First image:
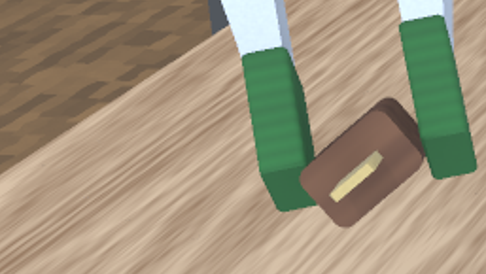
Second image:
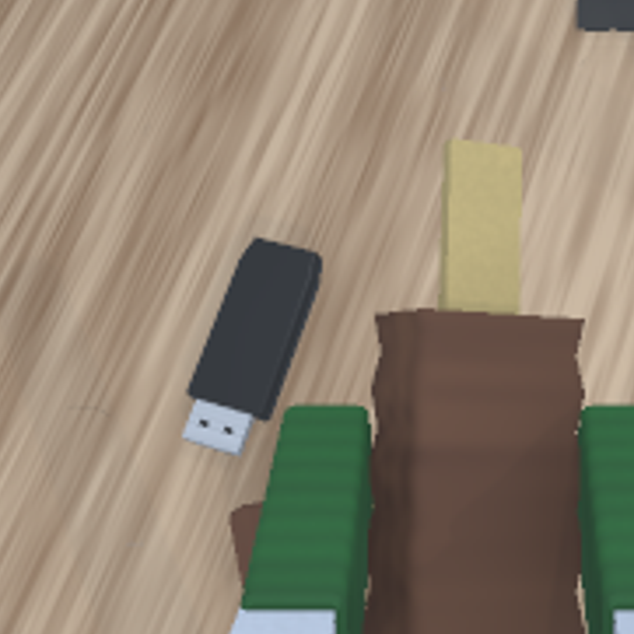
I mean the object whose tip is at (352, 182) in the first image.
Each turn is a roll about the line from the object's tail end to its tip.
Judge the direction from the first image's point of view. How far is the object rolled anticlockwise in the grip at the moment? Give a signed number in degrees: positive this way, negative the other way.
28
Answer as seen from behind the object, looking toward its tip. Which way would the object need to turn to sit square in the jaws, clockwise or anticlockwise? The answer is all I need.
anticlockwise
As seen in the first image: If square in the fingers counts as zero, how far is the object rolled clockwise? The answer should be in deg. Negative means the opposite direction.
-28
